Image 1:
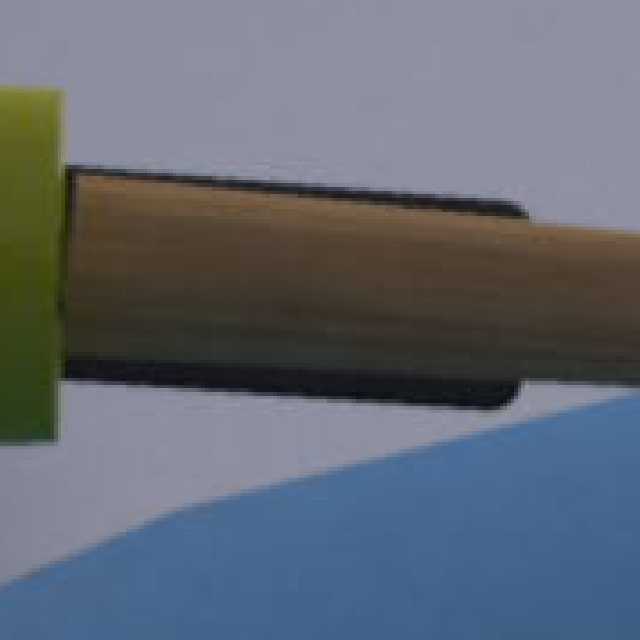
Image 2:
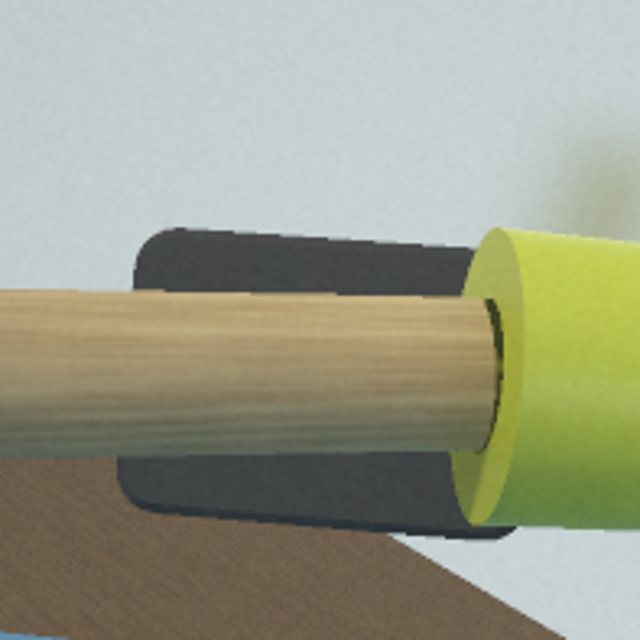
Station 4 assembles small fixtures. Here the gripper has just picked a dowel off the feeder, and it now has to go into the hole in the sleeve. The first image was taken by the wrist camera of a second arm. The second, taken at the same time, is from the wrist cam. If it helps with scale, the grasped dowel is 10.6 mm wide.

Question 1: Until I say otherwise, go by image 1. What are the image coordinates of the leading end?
[68, 264]
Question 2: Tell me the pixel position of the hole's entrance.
[59, 266]
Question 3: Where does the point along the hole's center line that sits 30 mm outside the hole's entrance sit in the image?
[547, 271]
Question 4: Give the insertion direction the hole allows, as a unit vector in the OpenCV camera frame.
[-0.94, -0.01, -0.35]
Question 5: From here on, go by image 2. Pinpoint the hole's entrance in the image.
[482, 376]
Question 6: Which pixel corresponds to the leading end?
[476, 373]
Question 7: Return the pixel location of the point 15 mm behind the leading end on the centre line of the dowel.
[254, 373]
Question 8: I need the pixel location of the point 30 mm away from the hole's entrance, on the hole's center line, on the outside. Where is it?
[16, 341]
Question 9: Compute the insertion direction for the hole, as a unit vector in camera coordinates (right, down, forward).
[0.96, 0.07, 0.28]
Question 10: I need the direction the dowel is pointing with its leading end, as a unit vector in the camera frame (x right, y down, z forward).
[0.96, 0.00, 0.28]
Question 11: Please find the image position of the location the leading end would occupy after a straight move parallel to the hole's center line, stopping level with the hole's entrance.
[482, 374]
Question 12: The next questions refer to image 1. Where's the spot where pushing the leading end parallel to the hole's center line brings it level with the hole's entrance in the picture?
[59, 264]
